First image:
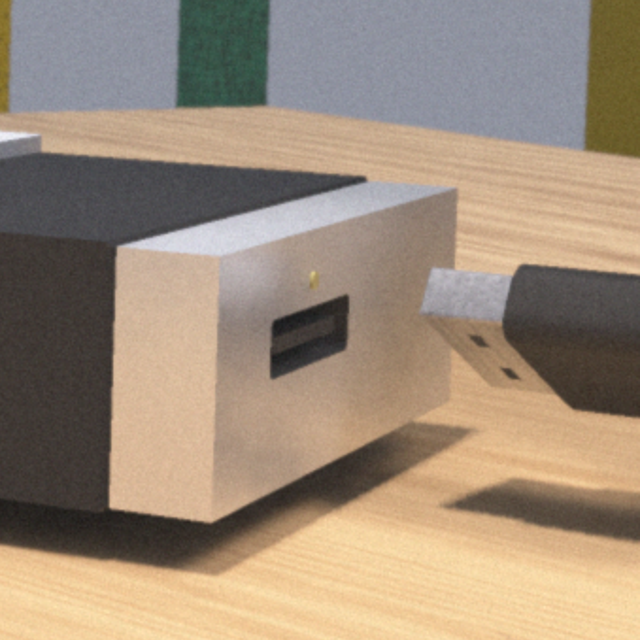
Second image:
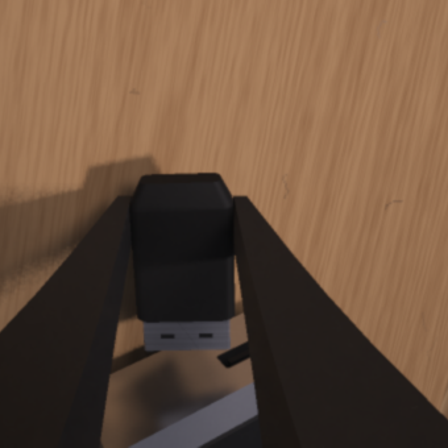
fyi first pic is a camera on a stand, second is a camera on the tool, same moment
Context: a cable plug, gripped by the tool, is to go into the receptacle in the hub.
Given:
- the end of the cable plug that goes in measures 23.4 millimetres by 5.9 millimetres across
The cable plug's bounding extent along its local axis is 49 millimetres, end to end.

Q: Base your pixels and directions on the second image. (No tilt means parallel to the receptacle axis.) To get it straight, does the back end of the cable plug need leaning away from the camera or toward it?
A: Toward the camera

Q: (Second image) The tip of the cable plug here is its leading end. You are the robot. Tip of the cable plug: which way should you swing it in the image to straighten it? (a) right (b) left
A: a

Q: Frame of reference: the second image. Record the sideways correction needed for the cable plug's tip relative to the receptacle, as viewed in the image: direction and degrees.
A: Right, 6°

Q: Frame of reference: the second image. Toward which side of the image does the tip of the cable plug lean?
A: Left

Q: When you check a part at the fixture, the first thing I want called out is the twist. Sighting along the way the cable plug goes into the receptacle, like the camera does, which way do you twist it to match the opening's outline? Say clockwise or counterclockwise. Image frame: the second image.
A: counterclockwise

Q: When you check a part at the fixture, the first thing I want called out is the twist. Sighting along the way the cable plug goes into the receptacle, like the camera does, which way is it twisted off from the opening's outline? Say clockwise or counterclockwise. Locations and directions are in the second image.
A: clockwise

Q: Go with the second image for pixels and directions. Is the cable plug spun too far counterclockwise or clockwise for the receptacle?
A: Clockwise

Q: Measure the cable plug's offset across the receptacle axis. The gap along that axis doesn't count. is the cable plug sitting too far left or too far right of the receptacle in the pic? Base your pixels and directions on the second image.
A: too far left

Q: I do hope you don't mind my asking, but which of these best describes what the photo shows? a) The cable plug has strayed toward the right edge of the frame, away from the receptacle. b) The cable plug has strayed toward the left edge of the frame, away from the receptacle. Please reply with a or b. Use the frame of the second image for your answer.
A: b

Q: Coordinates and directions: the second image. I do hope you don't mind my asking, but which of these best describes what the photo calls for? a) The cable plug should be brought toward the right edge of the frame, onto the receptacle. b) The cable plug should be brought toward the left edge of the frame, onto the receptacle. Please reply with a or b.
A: a

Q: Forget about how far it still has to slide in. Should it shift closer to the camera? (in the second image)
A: No
